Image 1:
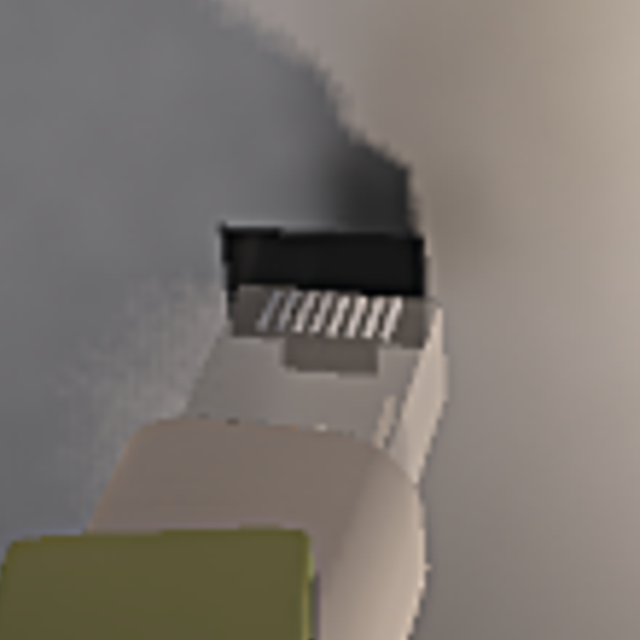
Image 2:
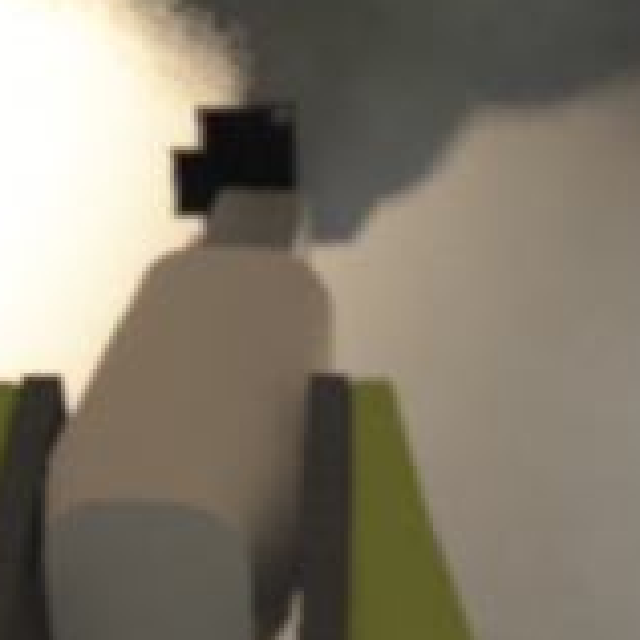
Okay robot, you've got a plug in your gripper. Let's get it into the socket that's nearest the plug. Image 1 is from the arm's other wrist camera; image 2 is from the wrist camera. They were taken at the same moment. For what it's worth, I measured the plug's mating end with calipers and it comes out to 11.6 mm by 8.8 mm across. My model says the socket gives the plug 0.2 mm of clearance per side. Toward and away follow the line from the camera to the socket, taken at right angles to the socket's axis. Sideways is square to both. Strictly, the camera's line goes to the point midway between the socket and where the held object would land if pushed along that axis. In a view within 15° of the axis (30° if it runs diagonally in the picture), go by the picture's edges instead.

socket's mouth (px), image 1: (325,287)
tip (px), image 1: (345,337)
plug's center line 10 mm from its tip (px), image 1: (301,451)
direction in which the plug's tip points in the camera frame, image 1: [0.22, -0.72, 0.66]
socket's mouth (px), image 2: (248,181)
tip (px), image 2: (268,262)
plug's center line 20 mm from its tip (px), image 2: (224,388)
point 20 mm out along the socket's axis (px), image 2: (243,300)
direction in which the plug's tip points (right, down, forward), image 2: [0.09, -0.48, 0.87]
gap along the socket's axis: 8.3 mm
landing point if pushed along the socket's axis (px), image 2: (269,216)
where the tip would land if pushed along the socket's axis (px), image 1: (373,268)
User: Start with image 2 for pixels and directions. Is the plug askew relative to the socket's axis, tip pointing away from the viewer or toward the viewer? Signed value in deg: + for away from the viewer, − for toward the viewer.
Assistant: 2
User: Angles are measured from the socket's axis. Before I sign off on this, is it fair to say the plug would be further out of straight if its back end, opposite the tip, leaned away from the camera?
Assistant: No
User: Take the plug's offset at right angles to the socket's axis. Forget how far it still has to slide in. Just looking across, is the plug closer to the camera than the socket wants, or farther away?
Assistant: farther away
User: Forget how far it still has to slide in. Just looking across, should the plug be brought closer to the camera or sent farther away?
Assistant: closer
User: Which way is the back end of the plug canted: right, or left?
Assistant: It's canted left.
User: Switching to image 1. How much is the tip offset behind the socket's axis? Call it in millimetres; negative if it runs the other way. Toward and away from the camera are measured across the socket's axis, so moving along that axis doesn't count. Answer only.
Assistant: -2.6
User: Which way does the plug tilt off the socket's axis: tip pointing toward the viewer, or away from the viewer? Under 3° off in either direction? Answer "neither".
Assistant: toward
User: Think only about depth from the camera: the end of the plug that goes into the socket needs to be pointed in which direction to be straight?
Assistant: Away from the camera
